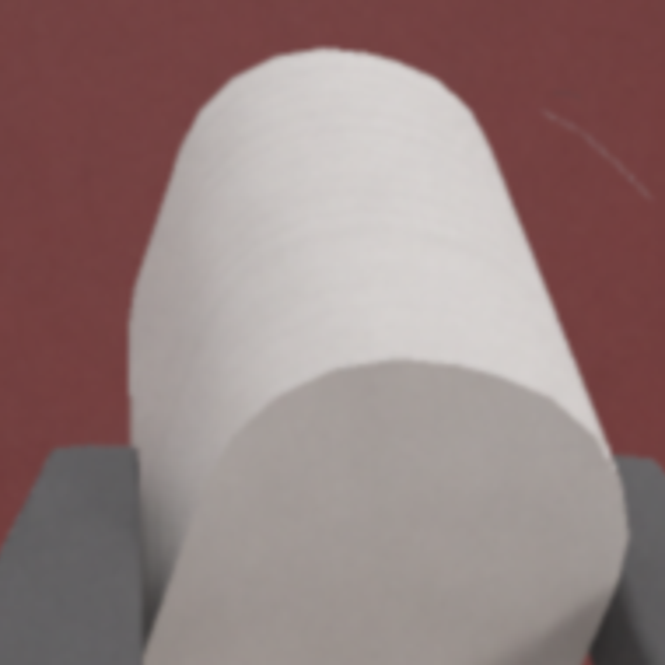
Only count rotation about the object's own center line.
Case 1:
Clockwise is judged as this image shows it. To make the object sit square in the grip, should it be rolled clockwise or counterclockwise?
counterclockwise
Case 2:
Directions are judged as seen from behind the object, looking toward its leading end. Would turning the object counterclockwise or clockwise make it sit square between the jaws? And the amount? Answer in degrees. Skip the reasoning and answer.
counterclockwise, 15°
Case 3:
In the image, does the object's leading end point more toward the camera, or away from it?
away
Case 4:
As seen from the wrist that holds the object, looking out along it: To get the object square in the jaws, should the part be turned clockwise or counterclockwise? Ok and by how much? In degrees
counterclockwise, 15°
